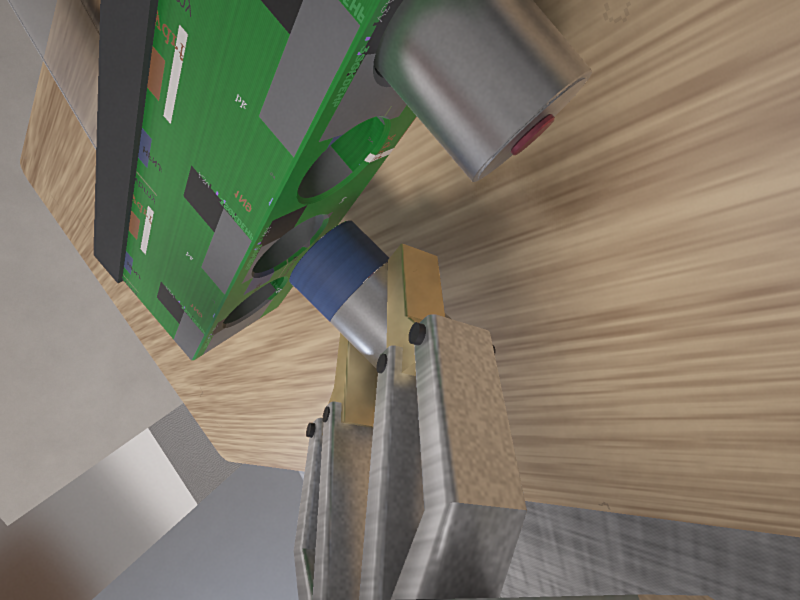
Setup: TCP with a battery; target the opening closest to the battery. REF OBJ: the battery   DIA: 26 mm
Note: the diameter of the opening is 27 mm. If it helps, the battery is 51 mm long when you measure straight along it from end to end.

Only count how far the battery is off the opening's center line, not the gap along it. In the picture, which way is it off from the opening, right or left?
right

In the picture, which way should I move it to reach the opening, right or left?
left

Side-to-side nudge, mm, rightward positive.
-5.9 mm

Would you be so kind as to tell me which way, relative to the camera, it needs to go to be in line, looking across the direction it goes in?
Away from the camera

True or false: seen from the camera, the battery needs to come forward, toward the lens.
False

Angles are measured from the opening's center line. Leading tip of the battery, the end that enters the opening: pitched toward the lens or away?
Away

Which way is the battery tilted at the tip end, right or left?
Left

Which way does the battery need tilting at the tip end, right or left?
Right
